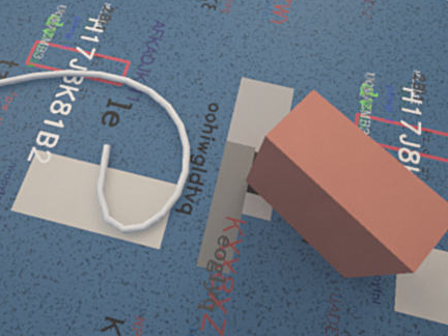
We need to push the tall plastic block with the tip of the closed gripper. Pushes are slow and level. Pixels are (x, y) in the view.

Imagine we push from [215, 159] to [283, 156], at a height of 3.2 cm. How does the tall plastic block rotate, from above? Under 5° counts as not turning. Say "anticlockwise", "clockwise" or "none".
clockwise

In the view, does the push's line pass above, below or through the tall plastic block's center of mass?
Above it

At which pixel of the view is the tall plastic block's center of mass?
[330, 193]

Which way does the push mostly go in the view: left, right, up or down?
right
